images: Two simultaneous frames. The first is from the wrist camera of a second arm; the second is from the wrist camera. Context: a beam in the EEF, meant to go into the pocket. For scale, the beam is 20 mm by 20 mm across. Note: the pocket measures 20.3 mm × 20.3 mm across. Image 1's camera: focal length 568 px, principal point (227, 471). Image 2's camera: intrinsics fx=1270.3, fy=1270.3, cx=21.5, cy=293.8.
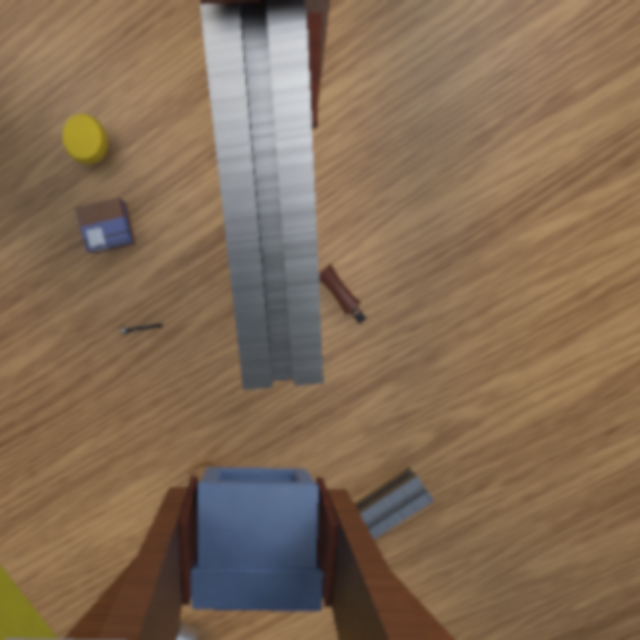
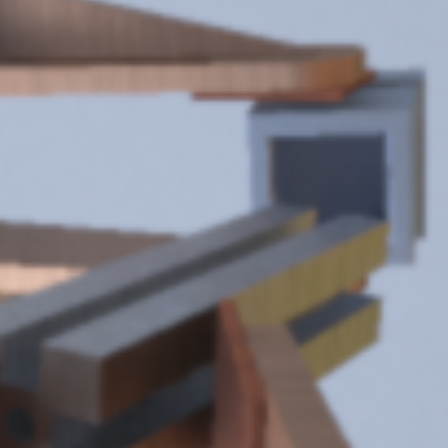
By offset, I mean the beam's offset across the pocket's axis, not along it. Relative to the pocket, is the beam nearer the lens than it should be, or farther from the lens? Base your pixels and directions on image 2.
Farther
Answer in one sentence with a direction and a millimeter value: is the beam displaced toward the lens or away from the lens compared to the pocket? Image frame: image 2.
It is displaced 6.0 mm away from the lens.
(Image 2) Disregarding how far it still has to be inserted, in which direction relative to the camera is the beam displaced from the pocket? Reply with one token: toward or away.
away
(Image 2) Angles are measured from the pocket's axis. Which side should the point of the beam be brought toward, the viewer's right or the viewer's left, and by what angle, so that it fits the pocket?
The viewer's left, 18°
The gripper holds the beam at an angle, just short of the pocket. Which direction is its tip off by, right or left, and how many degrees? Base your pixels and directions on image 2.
Right, 18 degrees
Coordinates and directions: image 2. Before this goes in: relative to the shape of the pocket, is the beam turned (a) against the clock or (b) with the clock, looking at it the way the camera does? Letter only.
b
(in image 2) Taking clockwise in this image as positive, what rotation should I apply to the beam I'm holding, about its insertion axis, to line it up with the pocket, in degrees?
-5°
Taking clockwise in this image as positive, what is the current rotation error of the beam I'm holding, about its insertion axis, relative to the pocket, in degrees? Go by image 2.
+5°
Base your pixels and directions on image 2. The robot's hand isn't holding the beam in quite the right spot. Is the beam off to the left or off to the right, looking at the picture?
It's off to the right.
